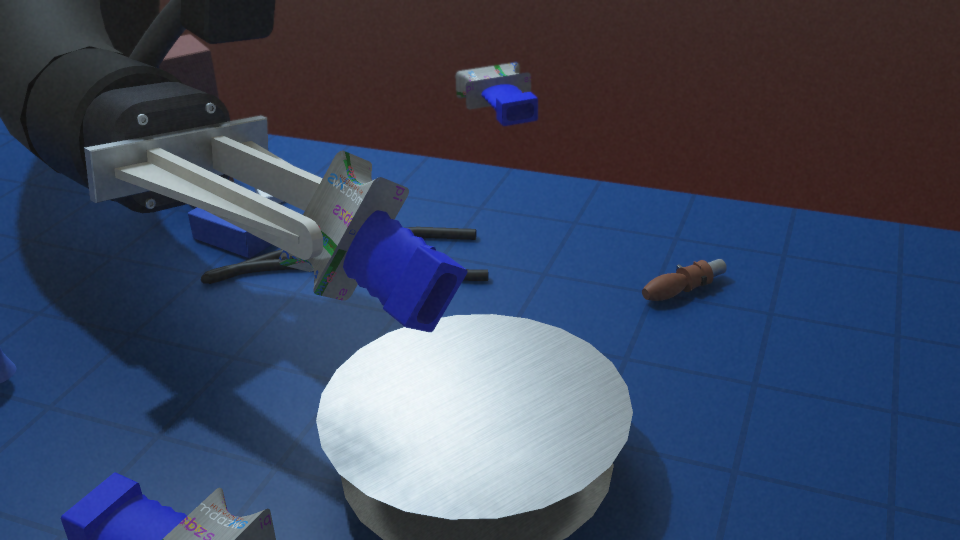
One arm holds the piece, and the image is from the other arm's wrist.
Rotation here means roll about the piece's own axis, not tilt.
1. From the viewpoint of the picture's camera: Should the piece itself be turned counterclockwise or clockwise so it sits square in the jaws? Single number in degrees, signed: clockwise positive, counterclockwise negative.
-28
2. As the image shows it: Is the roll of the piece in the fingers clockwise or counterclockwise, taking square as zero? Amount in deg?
28° clockwise
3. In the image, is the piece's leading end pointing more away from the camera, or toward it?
Toward
